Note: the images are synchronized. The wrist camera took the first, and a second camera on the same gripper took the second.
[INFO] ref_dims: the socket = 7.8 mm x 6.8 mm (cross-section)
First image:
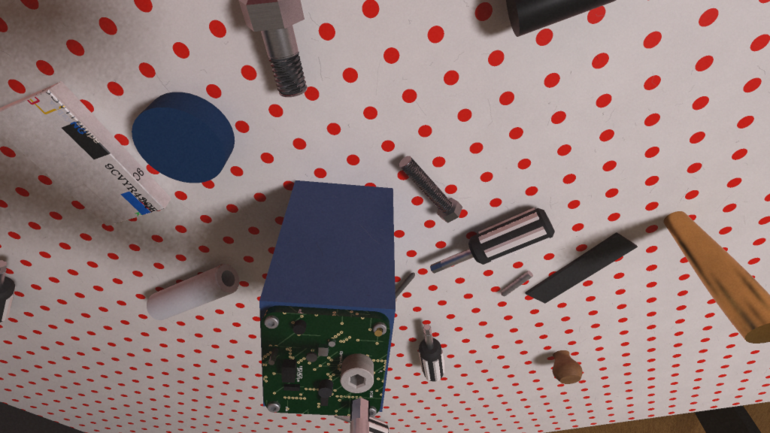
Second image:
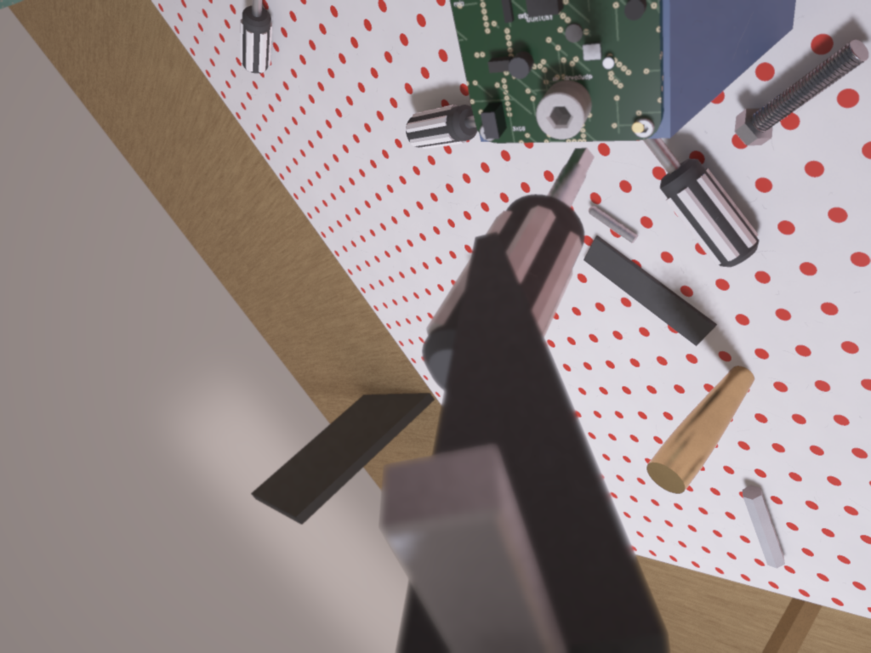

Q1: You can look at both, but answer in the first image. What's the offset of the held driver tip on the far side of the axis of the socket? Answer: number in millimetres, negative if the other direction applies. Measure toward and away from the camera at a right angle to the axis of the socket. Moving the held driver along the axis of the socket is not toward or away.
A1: -14.7
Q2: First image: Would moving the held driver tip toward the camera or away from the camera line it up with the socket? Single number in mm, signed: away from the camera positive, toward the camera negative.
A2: +14.7
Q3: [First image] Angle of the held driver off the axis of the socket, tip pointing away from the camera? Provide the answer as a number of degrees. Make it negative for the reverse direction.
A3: 0
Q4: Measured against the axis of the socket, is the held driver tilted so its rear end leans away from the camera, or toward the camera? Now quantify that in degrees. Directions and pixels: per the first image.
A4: 0 deg
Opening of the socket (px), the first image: (357, 381)
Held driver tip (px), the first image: (360, 403)
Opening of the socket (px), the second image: (559, 116)
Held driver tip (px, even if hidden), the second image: (582, 156)
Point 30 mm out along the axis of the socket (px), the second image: (531, 160)
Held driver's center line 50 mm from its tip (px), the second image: (530, 253)
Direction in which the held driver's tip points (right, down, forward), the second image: [0.41, -0.67, 0.62]
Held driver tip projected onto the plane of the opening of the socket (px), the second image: (603, 119)
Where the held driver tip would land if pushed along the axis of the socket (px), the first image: (361, 358)
